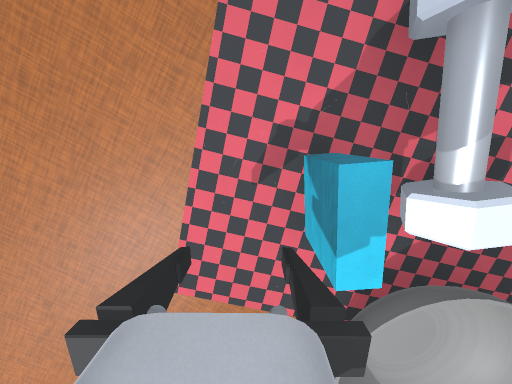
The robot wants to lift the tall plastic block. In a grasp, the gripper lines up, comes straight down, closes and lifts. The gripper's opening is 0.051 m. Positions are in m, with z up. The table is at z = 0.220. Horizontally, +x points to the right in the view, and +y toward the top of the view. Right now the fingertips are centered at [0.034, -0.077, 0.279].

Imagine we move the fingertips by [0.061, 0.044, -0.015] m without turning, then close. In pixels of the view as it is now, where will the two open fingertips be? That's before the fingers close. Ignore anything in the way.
[298, 174] and [385, 174]

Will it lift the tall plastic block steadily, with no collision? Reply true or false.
true

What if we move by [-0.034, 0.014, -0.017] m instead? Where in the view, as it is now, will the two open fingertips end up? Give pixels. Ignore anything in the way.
[143, 219] and [224, 220]

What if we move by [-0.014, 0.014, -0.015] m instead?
[174, 220] and [257, 221]

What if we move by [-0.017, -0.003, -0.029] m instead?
[179, 236] and [251, 236]
